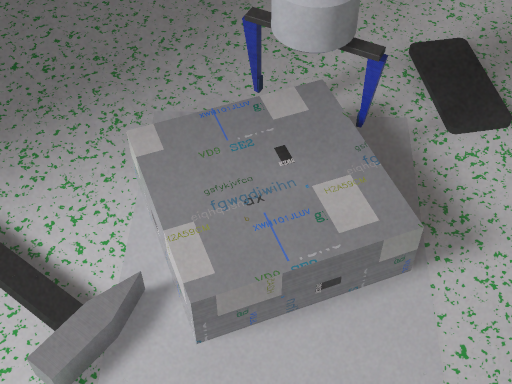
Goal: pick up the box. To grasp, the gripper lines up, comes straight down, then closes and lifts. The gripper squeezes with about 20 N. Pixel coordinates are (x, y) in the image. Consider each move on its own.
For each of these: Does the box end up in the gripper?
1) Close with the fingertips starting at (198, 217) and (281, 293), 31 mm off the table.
No
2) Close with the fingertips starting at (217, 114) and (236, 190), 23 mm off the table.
No
